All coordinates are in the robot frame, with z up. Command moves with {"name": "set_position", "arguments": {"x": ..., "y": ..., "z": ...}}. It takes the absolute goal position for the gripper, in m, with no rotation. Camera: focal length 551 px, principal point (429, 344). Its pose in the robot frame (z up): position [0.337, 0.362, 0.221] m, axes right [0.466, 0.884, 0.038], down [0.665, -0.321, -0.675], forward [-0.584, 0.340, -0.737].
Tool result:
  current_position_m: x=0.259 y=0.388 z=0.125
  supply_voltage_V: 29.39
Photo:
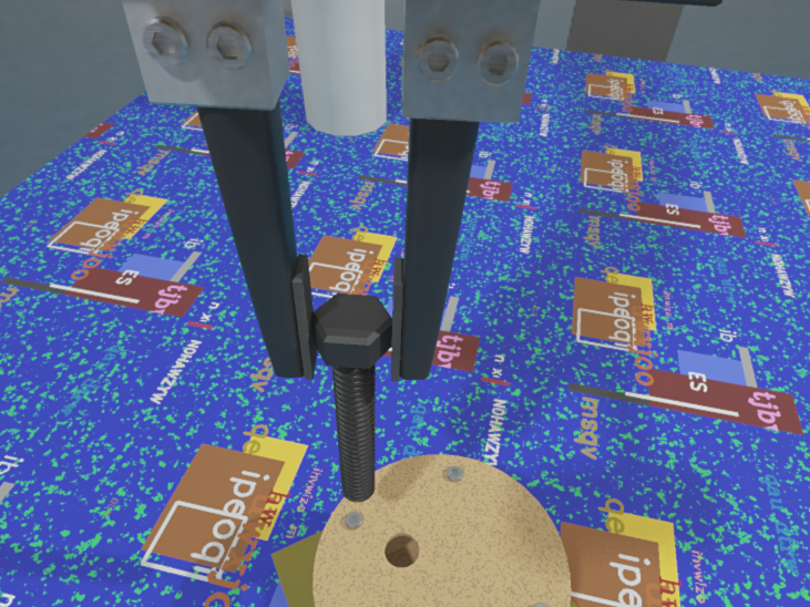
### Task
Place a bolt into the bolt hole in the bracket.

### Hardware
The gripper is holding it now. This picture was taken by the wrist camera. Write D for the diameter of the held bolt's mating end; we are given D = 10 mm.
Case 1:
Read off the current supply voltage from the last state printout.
29.39 V
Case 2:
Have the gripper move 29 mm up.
{"name": "set_position", "arguments": {"x": 0.259, "y": 0.388, "z": 0.154}}
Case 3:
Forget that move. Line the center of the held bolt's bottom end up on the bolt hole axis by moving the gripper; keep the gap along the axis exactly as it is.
{"name": "set_position", "arguments": {"x": 0.273, "y": 0.396, "z": 0.125}}
